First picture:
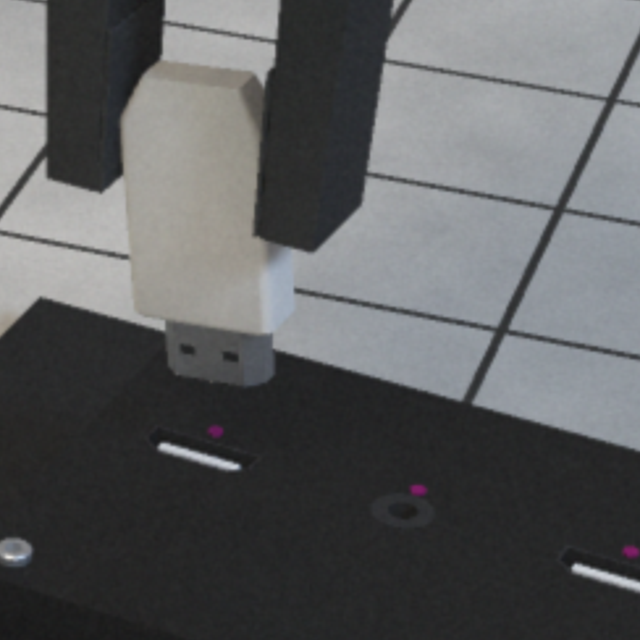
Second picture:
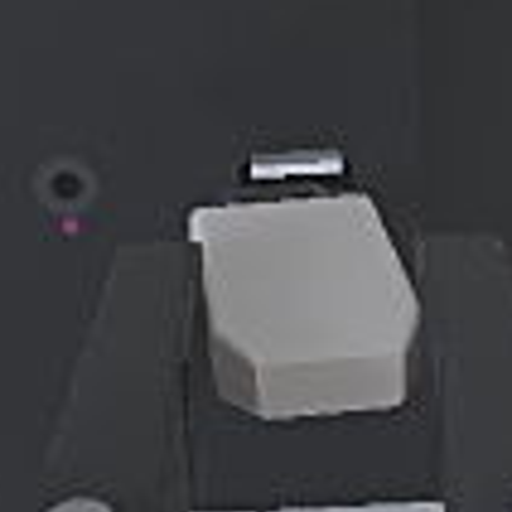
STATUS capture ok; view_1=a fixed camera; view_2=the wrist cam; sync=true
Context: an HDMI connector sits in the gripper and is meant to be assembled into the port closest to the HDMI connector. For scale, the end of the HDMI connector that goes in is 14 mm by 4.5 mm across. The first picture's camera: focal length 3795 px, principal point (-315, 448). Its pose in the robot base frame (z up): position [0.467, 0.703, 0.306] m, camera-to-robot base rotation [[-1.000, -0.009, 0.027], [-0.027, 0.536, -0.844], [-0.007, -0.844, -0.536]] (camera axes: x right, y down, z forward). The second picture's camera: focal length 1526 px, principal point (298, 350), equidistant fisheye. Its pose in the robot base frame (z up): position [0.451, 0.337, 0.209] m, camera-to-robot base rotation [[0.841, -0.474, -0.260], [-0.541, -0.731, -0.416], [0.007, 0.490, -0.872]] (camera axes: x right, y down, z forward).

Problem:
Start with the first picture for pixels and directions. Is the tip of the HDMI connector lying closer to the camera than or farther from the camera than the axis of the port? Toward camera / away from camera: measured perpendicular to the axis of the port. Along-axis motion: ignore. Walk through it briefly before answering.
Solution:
The first picture: tip at (218, 374), port at (199, 451)
The second picture: tip at (271, 202), port at (295, 171)
Let g be the gap along the axis, d the offset away from the first picture's camera, and s the offset to the right in the first picture
s ≈ 1.7 mm
In the first picture it looks 10.2 mm out along the axis: 0.85 g + 0.53 d = 10.2
In the second picture it looks 3.4 mm out along the axis: 0.39 g + 0.84 d + 0.39 s = 3.4
Solving: g = 14.0 mm, d = -3.3 mm
Answer: Closer

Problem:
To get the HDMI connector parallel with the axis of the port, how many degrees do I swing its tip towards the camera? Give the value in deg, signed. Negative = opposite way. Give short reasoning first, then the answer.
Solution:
Tip at (218, 374)
30 mm back along its center line: (204, 165)
If it were straight, that would be at (234, 171)
The difference has a component of 5.8 px farther from the camera
At about 3.72 px/mm, that's 5.8 / 3.72 = 1.6 mm
Its tail end leans asin(1.6 / 30) = 3° that way, so its tip points closer to the camera
Answer: -3

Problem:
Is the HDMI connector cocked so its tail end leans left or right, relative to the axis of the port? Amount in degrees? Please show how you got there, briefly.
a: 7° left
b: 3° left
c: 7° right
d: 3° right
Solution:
Tip at (218, 374)
30 mm back along its center line: (204, 165)
If it were straight, that would be at (234, 171)
The difference has a component of 30.3 px left
At about 7.98 px/mm, that's 30.3 / 7.98 = 3.8 mm
Its tail end leans asin(3.8 / 30) = 7° that way, so its tip points right
Answer: a
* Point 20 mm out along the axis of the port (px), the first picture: (209, 321)
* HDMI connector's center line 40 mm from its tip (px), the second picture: (326, 372)
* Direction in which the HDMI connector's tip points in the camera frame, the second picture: [-0.14, -0.48, 0.87]
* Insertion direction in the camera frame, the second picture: [-0.01, -0.49, 0.87]
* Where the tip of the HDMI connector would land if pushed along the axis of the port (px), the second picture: (272, 156)
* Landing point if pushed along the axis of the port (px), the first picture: (211, 464)

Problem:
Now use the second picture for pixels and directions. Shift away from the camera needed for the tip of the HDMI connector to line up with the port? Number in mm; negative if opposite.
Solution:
2.0
